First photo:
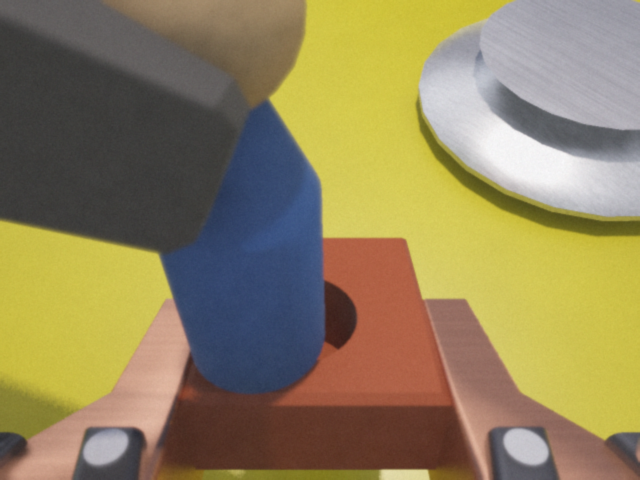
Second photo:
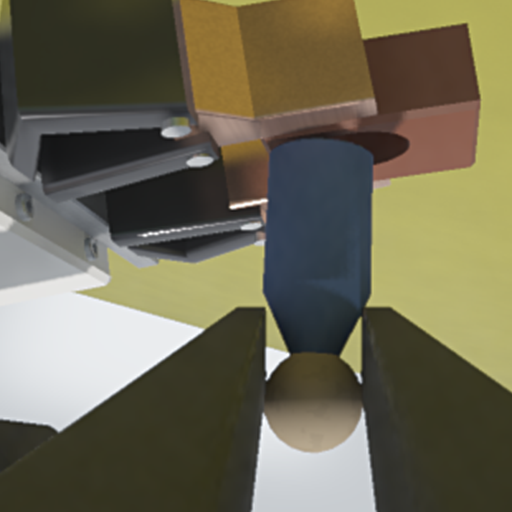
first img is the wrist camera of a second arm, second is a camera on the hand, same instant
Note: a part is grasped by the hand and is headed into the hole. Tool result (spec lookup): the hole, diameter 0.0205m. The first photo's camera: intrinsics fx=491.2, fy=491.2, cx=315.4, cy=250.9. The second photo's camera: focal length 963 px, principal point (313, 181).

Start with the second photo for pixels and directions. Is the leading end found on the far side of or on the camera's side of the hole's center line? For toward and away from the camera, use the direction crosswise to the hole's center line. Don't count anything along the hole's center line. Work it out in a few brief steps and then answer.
The second photo: leading end at (321, 155), hole at (356, 151)
The first photo: leading end at (258, 336), hole at (291, 314)
Let g be the gap along the axis, d the offset away from the second photo's camera, and s the offset to the right in the second photo
s ≈ -6.5 mm
In the second photo it looks -0.1 mm out along the axis: 0.94 g + 0.33 d + 0.01 s = -0.1
In the first photo it looks -4.9 mm across the axis (right is positive): 0.99 d + 0.13 s = -4.9
Solving: g = 1.4 mm, d = -4.1 mm
Final answer: camera's side
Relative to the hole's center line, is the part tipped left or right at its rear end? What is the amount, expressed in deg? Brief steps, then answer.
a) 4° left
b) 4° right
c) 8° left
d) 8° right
Leading end at (321, 155)
50 mm back along its center line: (311, 436)
If it were straight, that would be at (354, 434)
The difference has a component of 42.0 px left
At about 5.95 px/mm, that's 42.0 / 5.95 = 7.1 mm
Its rear end leans asin(7.1 / 50) = 8° that way, so its leading end points right
Final answer: c
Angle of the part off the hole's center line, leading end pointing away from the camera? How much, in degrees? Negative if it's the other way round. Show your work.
If it were straight, the part would be seen about 71° from end-on
It's seen about 70° from end-on
Its rear end leans 71 - 70 = 1° towards the camera, so its leading end points away from the camera
Final answer: 1
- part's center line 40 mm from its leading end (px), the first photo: (211, 61)
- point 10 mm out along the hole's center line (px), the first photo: (289, 263)
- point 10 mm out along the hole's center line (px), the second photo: (362, 202)
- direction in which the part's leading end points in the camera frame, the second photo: [0.03, -0.95, 0.31]
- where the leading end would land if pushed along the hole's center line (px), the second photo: (320, 148)
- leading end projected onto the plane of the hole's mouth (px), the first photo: (259, 343)
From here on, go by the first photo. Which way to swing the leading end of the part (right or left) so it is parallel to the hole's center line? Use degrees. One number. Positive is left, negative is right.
2
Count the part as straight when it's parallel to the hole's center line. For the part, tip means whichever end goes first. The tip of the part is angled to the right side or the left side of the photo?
It is angled to the right side.
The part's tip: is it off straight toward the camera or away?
Away, by 8°.
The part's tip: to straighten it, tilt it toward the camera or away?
Toward, by 8°.
